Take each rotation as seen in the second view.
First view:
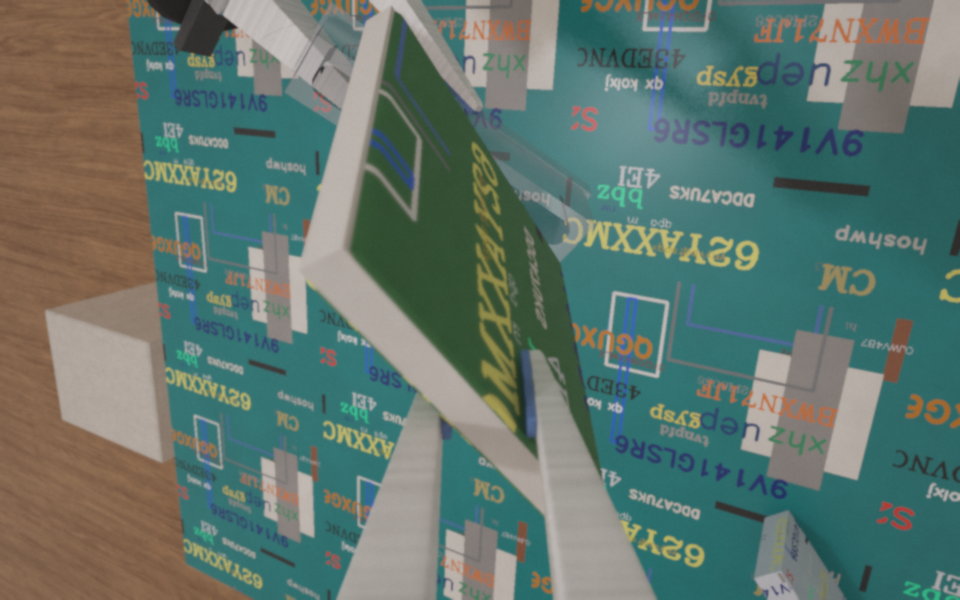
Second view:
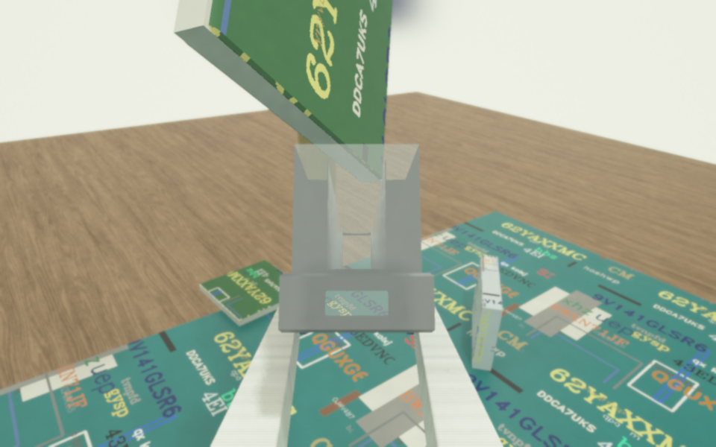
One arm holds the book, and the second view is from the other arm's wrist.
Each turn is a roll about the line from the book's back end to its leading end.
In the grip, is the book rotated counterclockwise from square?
No

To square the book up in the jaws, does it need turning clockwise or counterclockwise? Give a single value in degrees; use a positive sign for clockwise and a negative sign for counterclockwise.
-28
